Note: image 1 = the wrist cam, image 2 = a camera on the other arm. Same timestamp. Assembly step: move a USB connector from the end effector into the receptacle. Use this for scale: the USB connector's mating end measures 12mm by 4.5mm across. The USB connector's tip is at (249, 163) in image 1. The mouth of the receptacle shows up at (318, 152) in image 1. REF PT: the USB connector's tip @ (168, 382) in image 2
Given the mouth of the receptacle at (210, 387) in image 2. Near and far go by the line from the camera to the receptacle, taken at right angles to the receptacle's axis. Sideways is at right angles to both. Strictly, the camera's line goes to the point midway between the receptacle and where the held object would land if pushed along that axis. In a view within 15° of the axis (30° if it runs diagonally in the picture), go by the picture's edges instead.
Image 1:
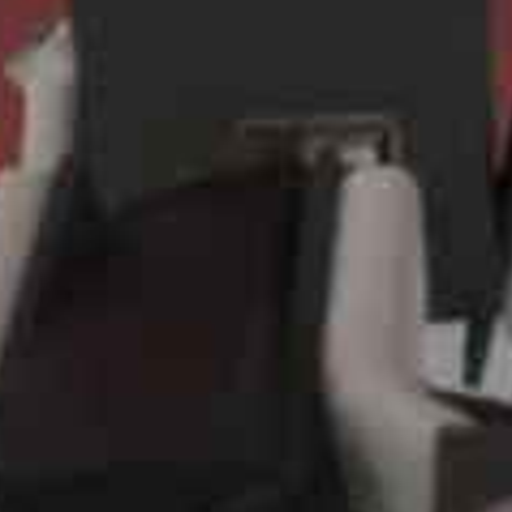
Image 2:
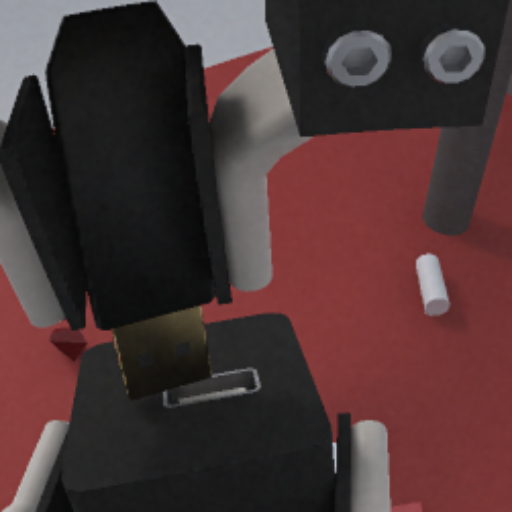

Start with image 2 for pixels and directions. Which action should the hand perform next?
Roll the USB connector 11 deg clockwise, as seen from its tail end. Move the USB connector 5.7 mm to the right. Then guide it straight in.
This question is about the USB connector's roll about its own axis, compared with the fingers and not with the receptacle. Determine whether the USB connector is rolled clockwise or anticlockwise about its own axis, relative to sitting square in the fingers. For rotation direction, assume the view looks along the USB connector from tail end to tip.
Anticlockwise
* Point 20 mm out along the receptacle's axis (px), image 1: (282, 250)
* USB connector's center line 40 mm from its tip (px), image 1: (141, 411)
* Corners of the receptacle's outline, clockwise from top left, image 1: (242, 126), (389, 120), (394, 177), (249, 183)
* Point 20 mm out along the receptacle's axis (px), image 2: (187, 256)
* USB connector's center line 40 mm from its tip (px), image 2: (118, 91)
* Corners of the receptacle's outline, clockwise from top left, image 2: (166, 385), (252, 369), (257, 389), (167, 406)
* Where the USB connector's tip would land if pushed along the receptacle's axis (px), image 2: (171, 394)
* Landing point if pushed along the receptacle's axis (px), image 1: (254, 154)
